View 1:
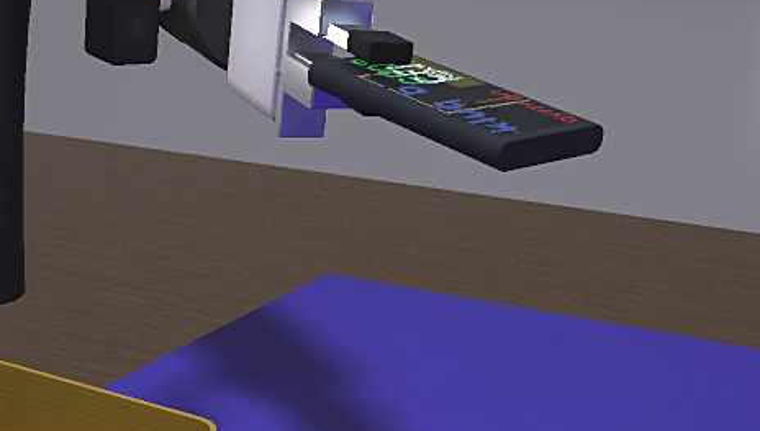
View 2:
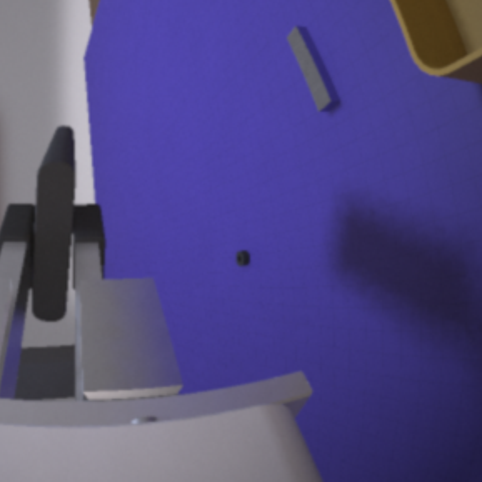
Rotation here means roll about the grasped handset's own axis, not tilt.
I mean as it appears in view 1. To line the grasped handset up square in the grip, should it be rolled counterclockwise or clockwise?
clockwise
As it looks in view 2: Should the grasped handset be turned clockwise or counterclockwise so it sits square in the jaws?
counterclockwise
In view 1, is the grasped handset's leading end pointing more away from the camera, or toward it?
toward
